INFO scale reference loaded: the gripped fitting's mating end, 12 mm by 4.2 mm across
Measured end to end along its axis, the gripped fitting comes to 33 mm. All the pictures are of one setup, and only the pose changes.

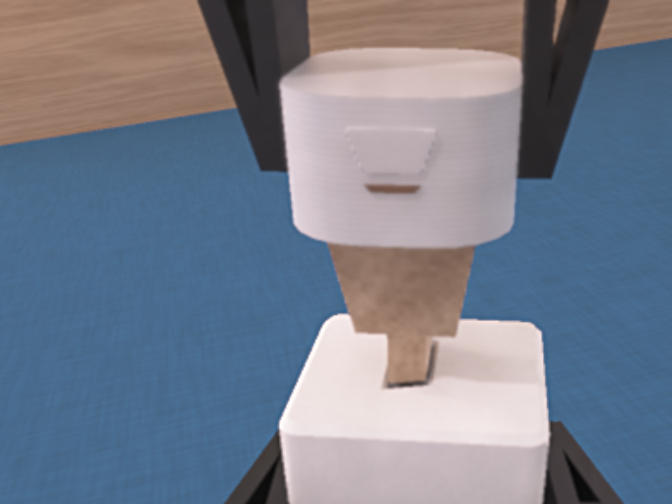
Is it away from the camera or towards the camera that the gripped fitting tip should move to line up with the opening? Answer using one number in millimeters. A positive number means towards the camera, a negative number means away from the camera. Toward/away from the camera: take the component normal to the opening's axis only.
0.0
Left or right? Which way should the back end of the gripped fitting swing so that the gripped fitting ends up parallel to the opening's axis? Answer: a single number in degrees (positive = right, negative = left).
0
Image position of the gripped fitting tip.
x=412, y=359
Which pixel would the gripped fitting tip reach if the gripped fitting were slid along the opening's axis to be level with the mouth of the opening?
x=412, y=361
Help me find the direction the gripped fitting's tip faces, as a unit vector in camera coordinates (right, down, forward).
[-0.01, 0.83, 0.55]
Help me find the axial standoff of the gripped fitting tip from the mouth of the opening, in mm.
0.2 mm

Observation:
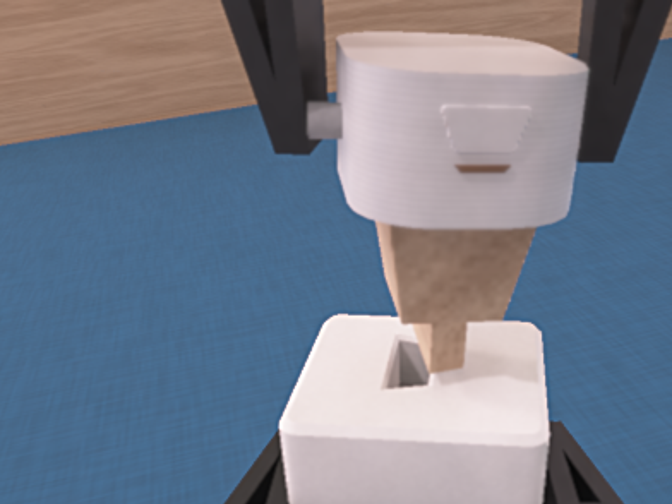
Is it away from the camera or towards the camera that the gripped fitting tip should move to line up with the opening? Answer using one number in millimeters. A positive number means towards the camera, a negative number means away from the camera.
-0.8
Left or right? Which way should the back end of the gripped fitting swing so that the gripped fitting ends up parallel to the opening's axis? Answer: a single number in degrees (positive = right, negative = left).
-3
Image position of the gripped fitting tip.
x=437, y=350
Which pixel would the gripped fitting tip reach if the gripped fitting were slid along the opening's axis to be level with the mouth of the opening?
x=437, y=364
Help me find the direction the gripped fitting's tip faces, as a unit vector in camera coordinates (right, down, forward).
[-0.05, 0.84, 0.54]
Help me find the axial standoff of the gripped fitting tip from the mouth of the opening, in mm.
1.9 mm

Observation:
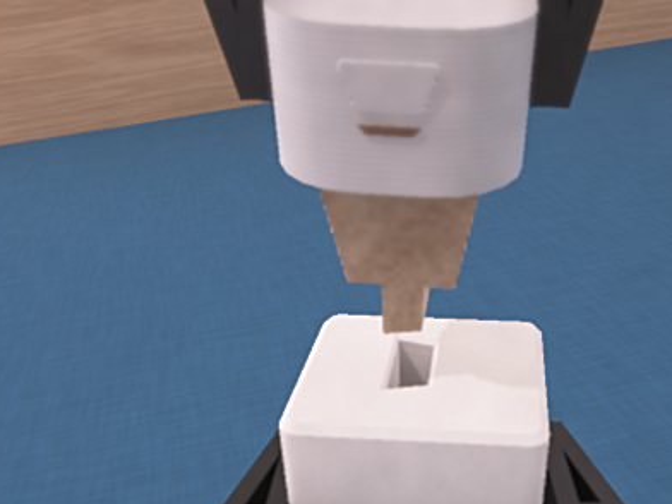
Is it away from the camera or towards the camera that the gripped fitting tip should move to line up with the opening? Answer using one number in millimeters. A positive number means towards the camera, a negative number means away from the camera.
-1.5
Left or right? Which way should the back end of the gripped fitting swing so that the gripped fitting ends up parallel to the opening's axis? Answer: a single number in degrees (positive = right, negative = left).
-1
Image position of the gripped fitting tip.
x=408, y=307
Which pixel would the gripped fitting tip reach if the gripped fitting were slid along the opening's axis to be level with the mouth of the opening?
x=409, y=367
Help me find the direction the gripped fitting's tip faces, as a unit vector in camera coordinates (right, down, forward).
[-0.03, 0.76, 0.65]
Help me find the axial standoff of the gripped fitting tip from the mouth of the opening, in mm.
7.8 mm

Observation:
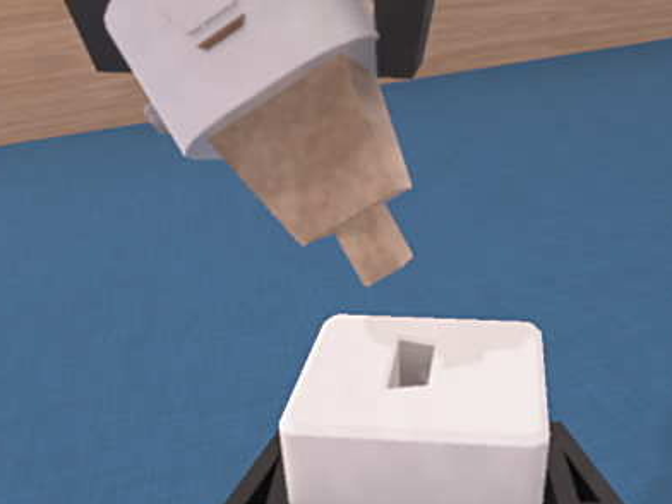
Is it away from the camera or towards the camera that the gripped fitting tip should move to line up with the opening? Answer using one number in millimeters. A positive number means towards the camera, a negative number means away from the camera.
-2.0
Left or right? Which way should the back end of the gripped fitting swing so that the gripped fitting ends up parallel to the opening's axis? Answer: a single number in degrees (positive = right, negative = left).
29
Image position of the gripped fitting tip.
x=391, y=270
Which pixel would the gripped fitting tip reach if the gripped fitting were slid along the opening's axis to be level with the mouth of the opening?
x=394, y=369
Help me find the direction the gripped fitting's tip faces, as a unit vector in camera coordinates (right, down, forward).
[0.49, 0.84, 0.23]
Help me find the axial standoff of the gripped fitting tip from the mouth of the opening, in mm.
12.6 mm
